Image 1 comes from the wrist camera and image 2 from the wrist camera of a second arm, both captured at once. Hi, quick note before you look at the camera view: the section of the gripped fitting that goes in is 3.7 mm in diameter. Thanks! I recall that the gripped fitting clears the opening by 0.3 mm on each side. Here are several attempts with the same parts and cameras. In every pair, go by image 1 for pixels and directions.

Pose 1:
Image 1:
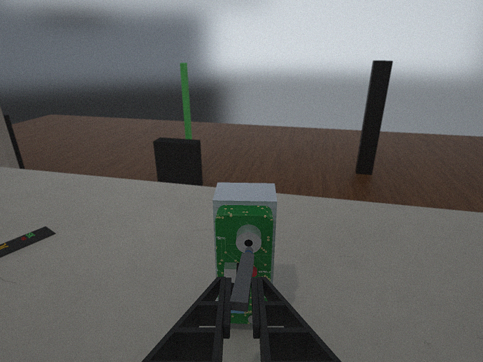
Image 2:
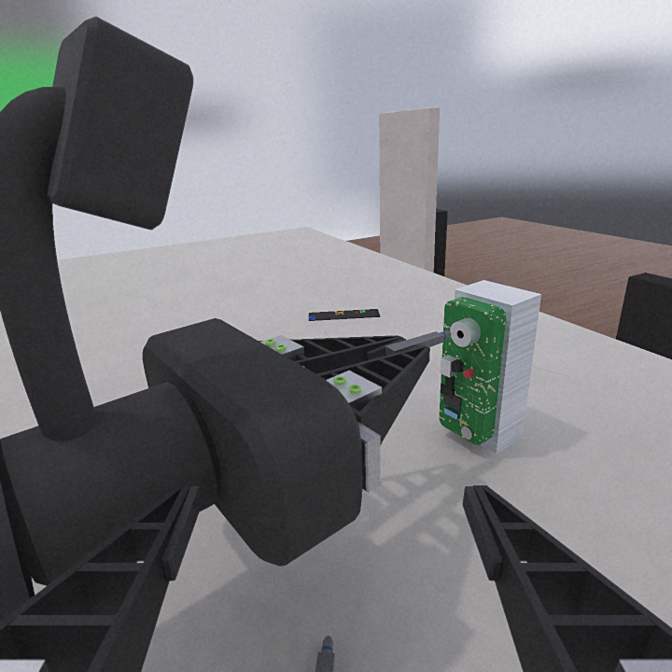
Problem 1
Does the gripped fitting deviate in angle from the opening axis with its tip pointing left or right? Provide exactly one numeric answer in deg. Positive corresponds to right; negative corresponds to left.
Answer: +5
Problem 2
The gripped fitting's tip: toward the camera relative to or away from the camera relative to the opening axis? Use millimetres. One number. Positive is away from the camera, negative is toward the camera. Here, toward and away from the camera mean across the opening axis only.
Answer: -3.1
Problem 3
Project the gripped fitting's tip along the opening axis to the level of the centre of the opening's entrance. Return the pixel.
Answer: (249, 237)

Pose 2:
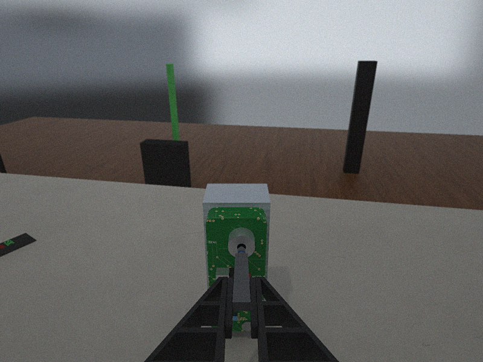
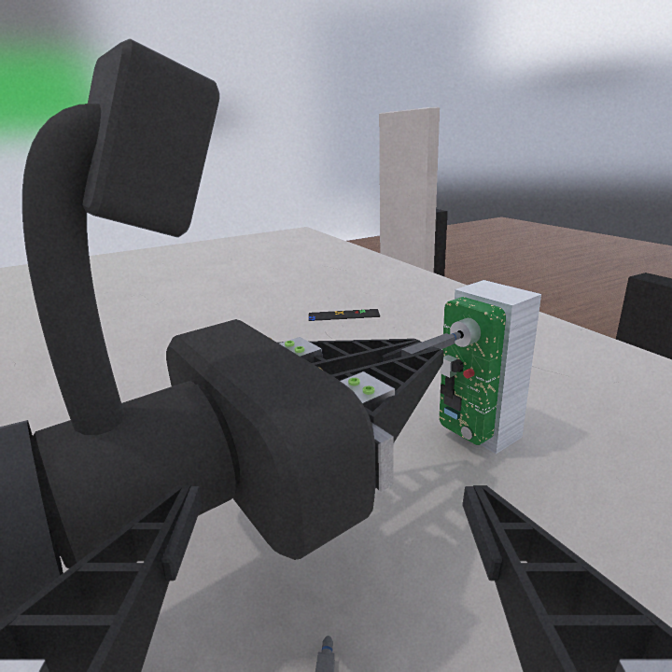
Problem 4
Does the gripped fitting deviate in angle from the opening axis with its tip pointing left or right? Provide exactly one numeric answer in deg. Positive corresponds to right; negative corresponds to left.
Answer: 0
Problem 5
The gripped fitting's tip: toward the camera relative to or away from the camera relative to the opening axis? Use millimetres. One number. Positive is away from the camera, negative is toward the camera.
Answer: 0.0
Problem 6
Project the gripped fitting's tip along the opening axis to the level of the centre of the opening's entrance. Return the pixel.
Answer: (241, 247)

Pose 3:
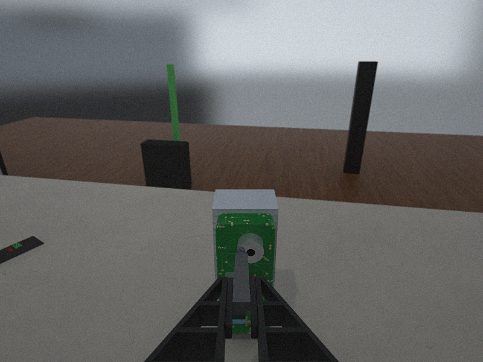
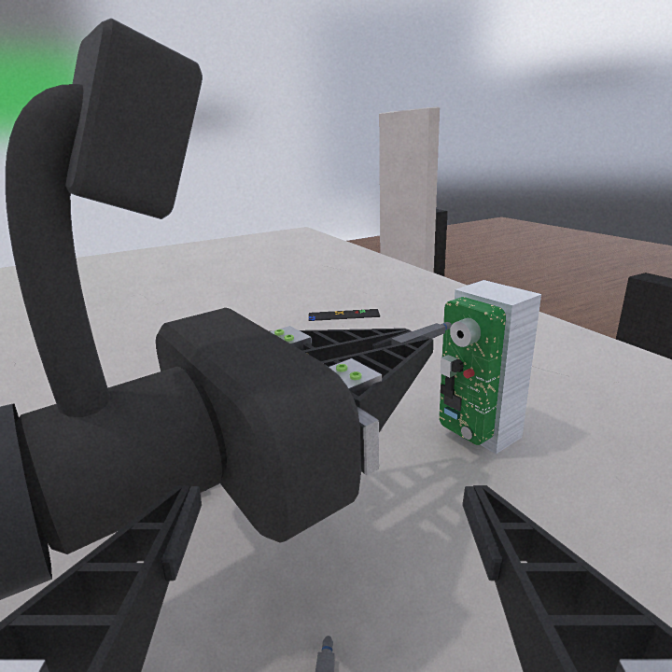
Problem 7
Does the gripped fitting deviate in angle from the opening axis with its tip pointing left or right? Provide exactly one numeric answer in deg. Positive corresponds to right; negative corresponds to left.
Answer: 0
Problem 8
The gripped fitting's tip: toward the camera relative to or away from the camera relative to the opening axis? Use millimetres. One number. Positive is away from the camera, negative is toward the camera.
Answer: -4.6
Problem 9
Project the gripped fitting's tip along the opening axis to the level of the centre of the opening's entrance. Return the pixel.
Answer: (241, 244)

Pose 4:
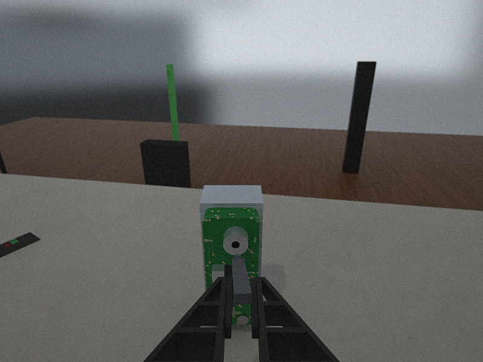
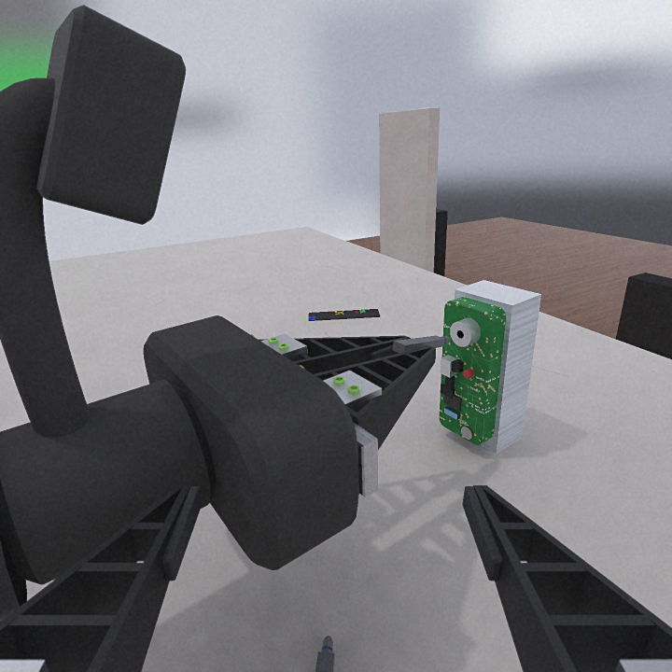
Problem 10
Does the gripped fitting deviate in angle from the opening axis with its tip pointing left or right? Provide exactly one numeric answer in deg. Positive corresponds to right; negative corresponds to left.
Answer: -4
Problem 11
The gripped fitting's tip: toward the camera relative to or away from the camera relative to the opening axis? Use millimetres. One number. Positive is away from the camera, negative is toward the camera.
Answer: -0.5
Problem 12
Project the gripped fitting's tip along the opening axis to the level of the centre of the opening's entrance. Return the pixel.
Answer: (237, 244)

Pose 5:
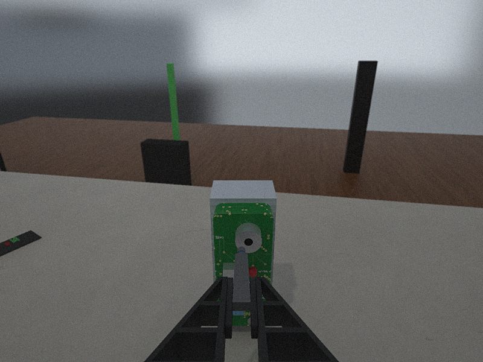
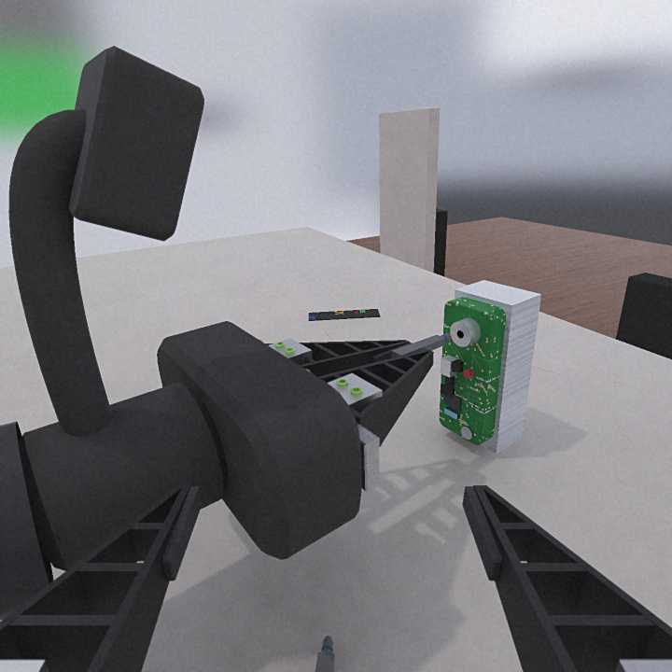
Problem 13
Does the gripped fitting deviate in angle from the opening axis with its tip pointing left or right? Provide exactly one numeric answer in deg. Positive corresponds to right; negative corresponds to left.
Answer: 0
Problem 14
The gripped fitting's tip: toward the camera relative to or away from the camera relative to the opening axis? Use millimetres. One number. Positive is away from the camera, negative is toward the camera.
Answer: +0.9
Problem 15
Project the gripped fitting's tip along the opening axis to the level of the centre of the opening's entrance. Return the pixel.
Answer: (241, 243)
